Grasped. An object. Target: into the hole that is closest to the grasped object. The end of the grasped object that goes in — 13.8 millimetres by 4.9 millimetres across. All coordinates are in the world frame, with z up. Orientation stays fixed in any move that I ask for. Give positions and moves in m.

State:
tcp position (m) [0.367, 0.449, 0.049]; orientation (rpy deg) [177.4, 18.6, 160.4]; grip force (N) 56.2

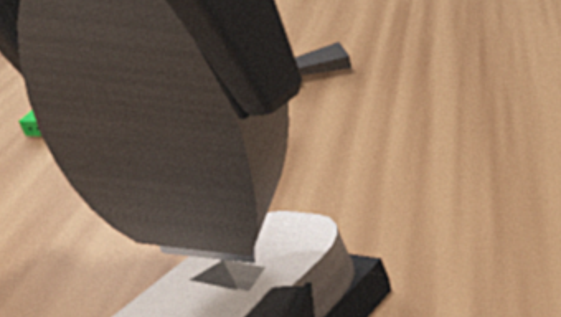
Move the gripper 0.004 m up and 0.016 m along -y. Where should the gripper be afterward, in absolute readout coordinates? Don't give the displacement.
[0.367, 0.433, 0.053]
